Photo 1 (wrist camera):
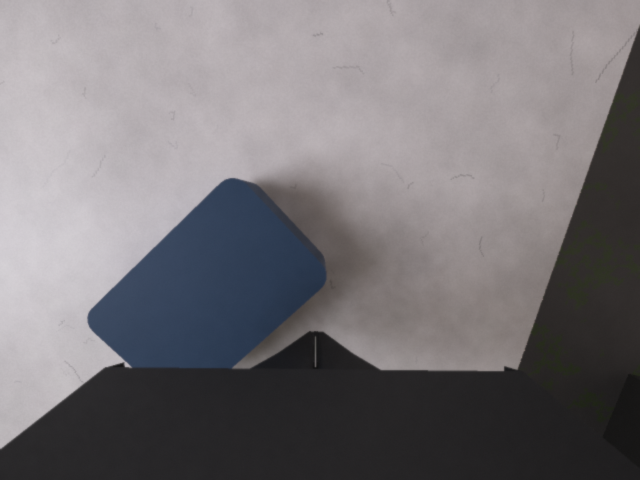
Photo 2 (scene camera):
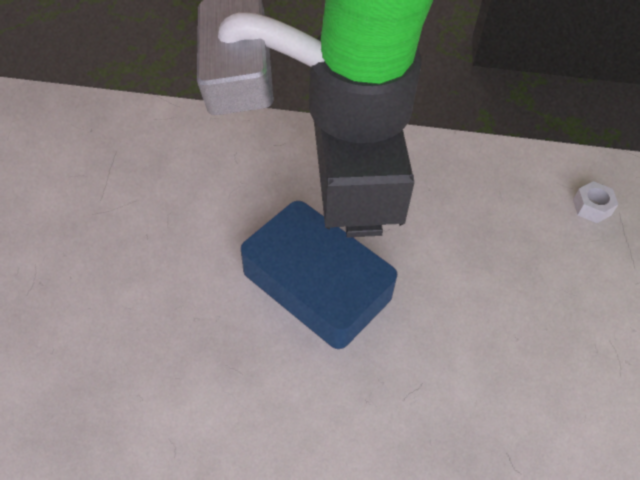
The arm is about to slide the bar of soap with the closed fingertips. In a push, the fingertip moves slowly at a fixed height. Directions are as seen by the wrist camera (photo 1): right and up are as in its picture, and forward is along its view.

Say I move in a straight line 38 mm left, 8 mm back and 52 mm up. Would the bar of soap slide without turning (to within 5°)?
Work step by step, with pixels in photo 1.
The push goes from [315, 346] to [230, 234].
In photo 1, it goes mostly up.
The center of mass is at [217, 288]. Projected to the push's height, it's at [213, 292].
The push's line passes right of the center of mass.
Pushing up, right of the center of mass, turns it counterclockwise.
Answer: No

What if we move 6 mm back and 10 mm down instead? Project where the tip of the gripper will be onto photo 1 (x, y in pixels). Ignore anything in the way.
[315, 374]
